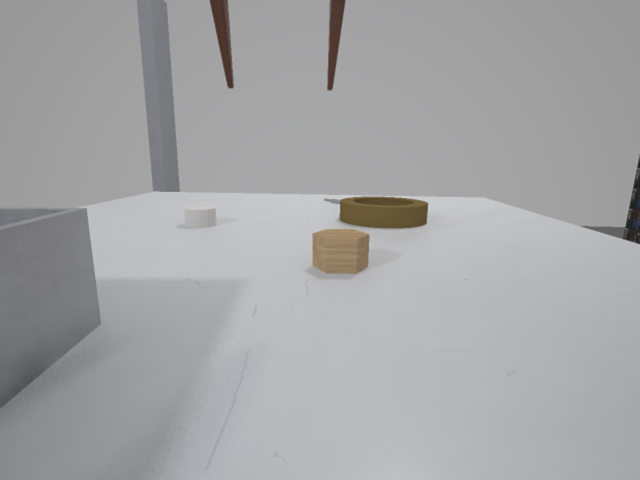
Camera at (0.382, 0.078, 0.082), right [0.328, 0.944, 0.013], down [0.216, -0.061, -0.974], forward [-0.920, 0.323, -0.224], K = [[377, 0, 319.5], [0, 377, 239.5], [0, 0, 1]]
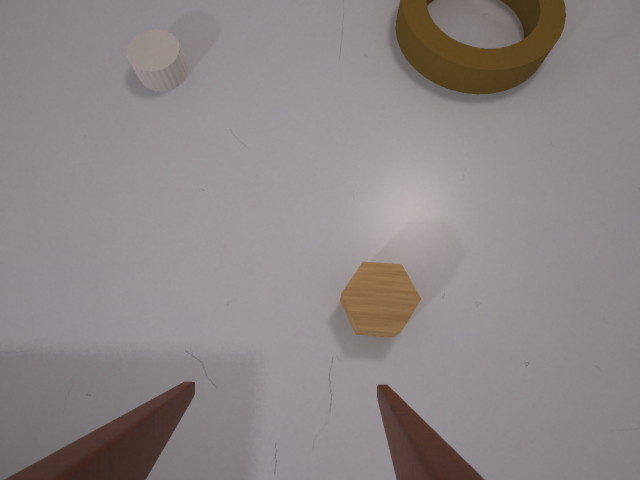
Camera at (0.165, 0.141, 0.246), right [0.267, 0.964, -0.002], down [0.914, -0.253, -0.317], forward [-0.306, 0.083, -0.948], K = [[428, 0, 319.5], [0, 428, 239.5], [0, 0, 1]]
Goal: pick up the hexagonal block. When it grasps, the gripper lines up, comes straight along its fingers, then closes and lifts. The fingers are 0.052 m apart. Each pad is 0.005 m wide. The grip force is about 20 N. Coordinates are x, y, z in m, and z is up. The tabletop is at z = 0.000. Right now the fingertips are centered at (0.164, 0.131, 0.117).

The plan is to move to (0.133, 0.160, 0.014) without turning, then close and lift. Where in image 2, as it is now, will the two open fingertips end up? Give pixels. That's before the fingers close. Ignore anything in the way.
(291, 311) and (387, 313)

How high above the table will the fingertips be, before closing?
0.014 m

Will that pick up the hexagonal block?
No

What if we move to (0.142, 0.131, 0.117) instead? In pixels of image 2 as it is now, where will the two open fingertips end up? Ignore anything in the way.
(182, 315) and (355, 318)

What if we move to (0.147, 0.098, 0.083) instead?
(125, 365) and (267, 367)

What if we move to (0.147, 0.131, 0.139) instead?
(158, 321) and (367, 324)

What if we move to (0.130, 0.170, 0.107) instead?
(301, 253) and (455, 255)

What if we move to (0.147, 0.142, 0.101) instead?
(233, 325) and (388, 328)

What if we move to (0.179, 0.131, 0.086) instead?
(227, 432) and (379, 435)

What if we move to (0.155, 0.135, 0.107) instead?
(210, 357) and (376, 359)
